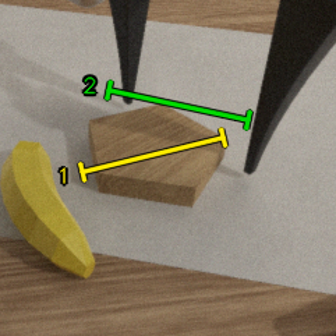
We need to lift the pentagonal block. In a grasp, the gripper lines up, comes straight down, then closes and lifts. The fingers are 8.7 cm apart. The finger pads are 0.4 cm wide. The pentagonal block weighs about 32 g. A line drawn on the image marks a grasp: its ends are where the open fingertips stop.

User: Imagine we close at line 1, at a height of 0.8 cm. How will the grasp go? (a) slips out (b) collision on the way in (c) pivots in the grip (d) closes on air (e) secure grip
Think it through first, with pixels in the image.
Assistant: Open fingertips: (82, 172) and (223, 137)
Way in: clear.
The fingers overlap it by 0.5 cm from their tips.
Width at the pads: 7.3 cm
Once gripped, the pads press on it about 20° from head-on.
Weight: about 32 g
Center of mass: (153, 152), 0.4 cm horizontally from the middle of where it's gripped
The pads can hold that.
Answer: e
